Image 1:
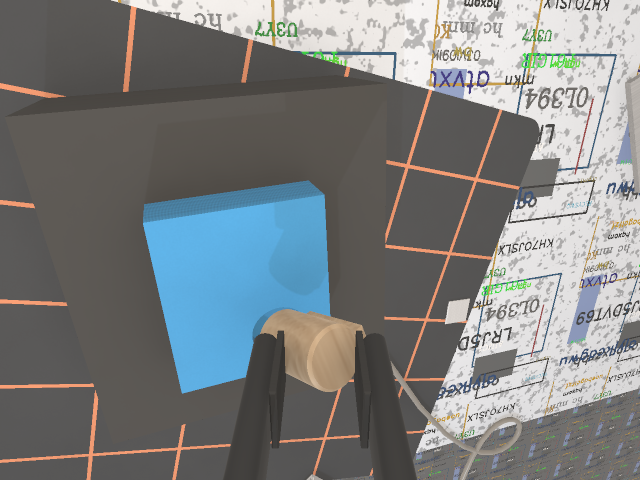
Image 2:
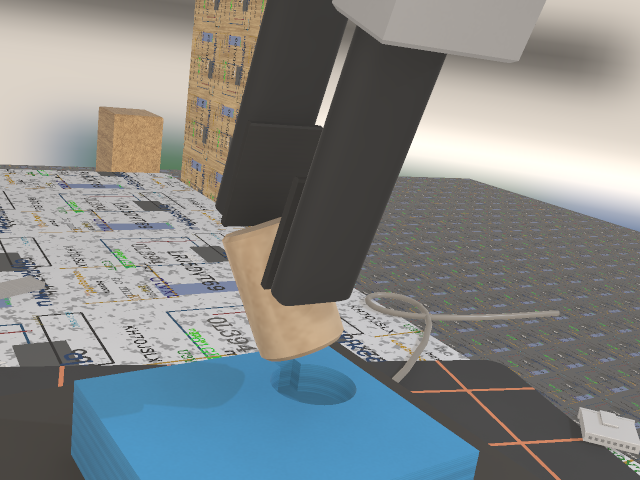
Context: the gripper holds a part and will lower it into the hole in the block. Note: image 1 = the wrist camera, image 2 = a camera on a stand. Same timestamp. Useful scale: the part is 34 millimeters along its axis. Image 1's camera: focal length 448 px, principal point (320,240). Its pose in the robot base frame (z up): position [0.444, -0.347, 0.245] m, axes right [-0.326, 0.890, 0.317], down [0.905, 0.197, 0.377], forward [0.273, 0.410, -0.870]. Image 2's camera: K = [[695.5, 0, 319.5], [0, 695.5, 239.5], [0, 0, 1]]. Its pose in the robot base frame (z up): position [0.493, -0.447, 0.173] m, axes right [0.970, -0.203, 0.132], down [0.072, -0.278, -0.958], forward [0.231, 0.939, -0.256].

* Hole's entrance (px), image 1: (280,331)
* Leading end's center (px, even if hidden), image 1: (283,337)
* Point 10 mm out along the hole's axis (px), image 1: (285,345)
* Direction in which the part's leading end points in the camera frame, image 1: [-0.61, -0.04, 0.80]
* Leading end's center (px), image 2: (303,345)
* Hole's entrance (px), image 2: (313,383)
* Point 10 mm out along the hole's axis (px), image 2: (317,350)
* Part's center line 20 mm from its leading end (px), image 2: (280,275)
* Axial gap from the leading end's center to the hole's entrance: 13 mm
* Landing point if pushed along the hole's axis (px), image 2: (297,389)
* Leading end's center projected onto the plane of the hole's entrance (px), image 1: (275,320)
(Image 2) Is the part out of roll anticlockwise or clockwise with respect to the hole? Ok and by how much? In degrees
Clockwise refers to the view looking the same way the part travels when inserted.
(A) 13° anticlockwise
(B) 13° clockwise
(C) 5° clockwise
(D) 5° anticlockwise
A
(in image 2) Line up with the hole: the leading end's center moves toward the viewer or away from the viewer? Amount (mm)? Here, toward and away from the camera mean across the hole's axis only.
Away, 5 mm
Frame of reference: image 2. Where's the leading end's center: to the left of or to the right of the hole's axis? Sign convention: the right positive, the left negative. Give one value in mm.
-4
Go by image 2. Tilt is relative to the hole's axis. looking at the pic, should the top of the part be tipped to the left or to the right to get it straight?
right
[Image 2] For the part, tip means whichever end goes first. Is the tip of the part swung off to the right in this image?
Yes.
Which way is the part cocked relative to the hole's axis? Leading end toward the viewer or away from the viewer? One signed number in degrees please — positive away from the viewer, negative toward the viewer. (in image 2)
-7
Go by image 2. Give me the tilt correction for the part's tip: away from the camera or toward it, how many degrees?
Away from the camera, 7°
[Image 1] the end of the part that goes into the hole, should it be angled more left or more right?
right
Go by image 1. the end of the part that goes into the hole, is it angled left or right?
left
